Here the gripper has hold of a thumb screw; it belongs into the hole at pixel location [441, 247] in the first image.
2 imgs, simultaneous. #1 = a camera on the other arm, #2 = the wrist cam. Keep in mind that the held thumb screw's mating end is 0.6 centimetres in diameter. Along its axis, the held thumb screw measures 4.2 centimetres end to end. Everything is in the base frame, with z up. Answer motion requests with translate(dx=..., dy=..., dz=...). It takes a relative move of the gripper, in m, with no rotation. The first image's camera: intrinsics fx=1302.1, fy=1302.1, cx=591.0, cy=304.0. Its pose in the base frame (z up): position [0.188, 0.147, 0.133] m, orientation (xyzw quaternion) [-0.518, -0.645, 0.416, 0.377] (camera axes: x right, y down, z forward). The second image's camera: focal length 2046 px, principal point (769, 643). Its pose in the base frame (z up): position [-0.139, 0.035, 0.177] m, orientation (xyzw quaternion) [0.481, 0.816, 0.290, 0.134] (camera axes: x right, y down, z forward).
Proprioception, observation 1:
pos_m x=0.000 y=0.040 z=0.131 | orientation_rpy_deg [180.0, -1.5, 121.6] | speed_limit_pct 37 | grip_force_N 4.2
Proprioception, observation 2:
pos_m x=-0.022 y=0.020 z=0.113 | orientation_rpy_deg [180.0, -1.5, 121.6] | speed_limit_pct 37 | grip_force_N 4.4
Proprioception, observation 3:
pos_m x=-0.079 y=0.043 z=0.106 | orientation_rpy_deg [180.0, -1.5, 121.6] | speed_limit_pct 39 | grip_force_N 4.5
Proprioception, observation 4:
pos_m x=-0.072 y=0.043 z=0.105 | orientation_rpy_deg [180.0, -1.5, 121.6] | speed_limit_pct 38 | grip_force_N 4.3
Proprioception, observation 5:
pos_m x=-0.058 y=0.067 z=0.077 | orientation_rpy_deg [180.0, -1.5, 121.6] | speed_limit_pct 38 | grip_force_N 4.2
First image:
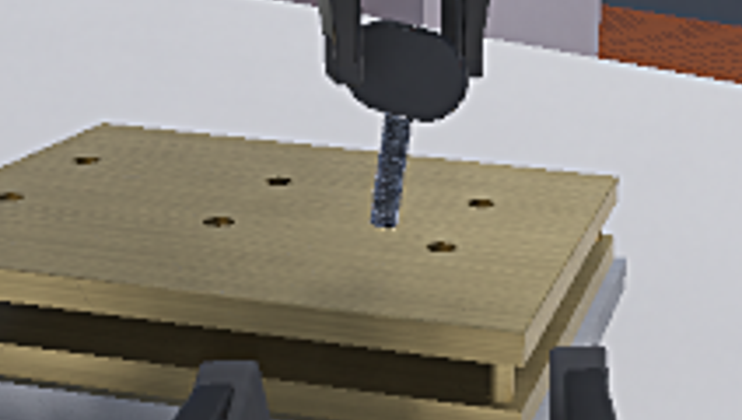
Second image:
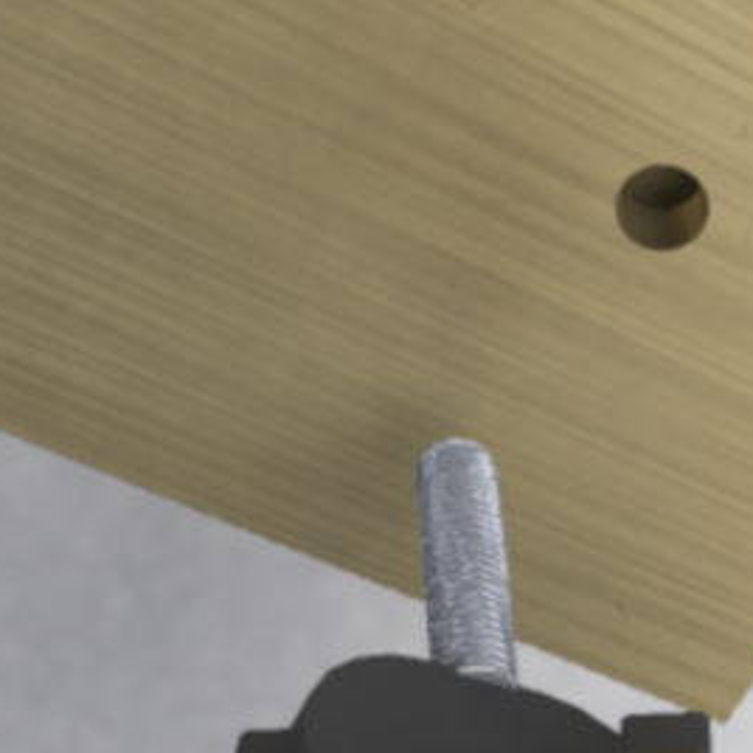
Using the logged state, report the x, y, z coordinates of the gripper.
x=-0.058 y=0.067 z=0.077

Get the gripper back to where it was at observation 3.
translate(dx=-0.021, dy=-0.024, dz=0.029)
